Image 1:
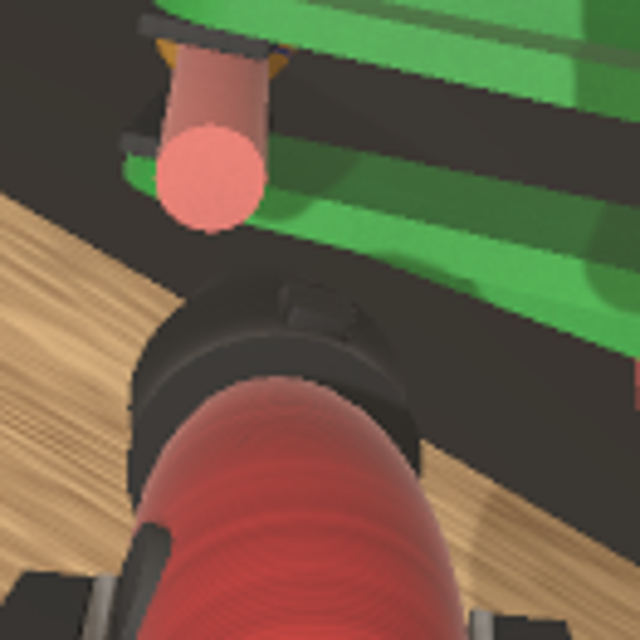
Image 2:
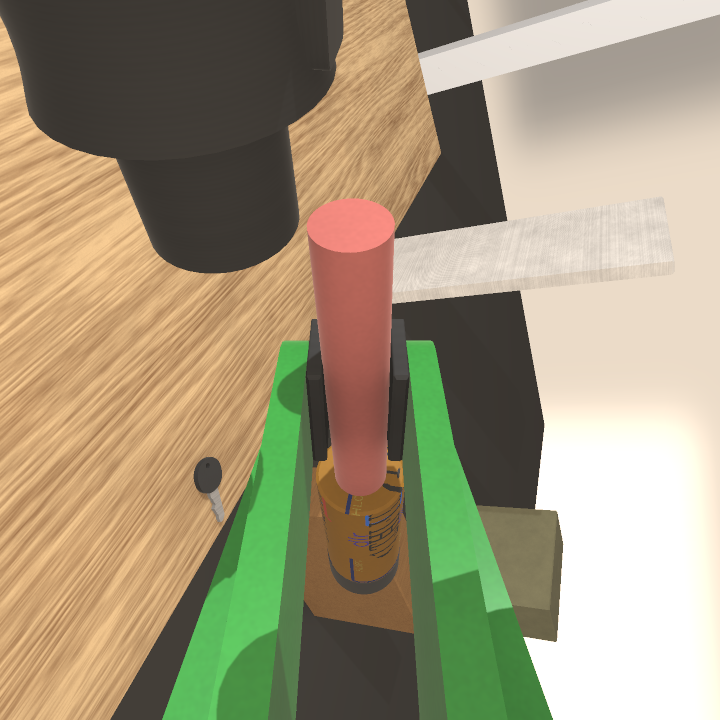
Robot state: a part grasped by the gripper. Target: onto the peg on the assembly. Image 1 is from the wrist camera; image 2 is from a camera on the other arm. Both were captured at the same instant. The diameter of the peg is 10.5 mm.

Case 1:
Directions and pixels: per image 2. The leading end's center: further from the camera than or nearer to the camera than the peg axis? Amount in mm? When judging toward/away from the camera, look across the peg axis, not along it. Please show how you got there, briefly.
Image 2: leading end at (225, 222), peg at (350, 224)
Image 1: leading end at (258, 336), peg at (210, 179)
Let g be the gap along the axis, d the offset away from image 2's camera, and s the offset to the right in image 2
s ≈ -13.6 mm
In image 2 it looks 0.6 mm out along the axis: 0.8 g + 0.59 d + 0.07 s = 0.6
In image 1 it looks 6.2 mm across the axis (right is positive): -1.0 d - 0.09 s = 6.2
Solving: g = 5.6 mm, d = -5.0 mm
So: nearer, 5.0 mm
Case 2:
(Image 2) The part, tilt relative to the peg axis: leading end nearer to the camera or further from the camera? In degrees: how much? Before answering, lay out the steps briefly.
If it were straight, the part would be seen about 55° from end-on
It's seen about 52° from end-on
Its back end leans 55 - 52 = 3° nearer to the camera, so its leading end points further from the camera
So: further, 3°
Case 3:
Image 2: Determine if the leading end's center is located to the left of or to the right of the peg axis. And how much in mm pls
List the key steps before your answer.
Leading end at (225, 222), peg at (350, 224)
Gap along the axis ≈ 5.7 mm
Pushed straight on, it lands at (236, 265)
Its miss has a component of 118.8 px to the left
Scale that way ≈ 8.75 px/mm
Offset = 118.8 / 8.75 = 13.6 mm
So: left, 13.6 mm
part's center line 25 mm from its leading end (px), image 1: (272, 454)
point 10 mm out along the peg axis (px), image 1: (206, 214)
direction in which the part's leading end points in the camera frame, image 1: [-0.02, -0.45, 0.89]
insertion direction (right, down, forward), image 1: [0.04, -0.44, 0.90]
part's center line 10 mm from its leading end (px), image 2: (201, 133)
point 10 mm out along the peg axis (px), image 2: (347, 145)
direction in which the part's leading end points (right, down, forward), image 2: [0.02, 0.59, 0.81]
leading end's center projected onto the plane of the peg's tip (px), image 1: (259, 313)
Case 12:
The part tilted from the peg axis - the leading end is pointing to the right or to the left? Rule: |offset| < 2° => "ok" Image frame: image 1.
left
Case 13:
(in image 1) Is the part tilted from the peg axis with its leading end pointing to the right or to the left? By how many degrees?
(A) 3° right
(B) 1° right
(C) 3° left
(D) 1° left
C
